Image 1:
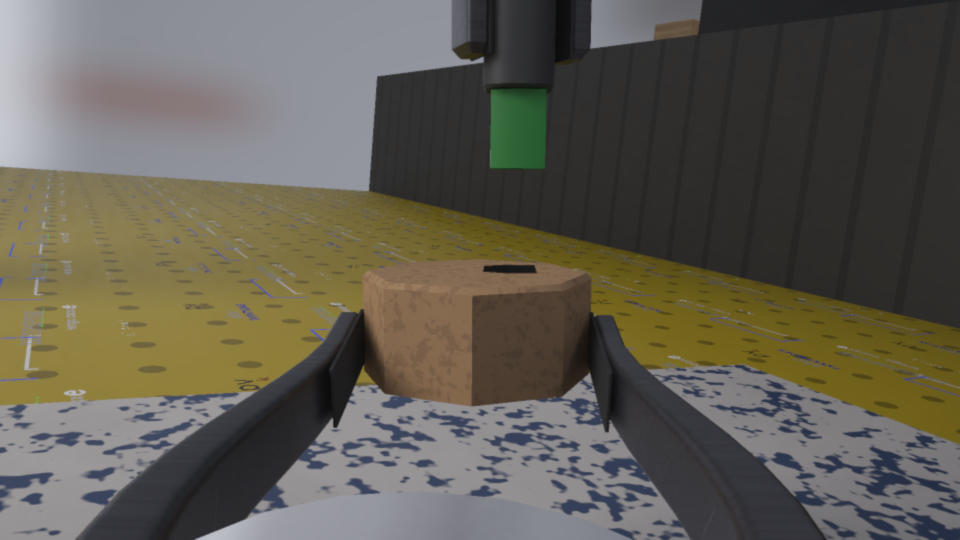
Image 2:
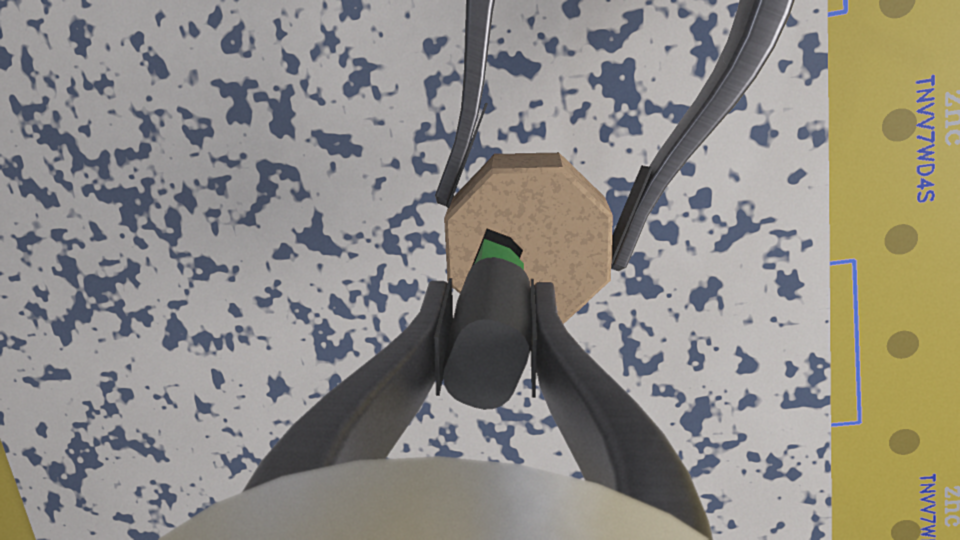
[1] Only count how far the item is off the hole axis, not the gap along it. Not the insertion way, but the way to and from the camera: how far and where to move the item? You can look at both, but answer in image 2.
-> 4 mm farther from the camera
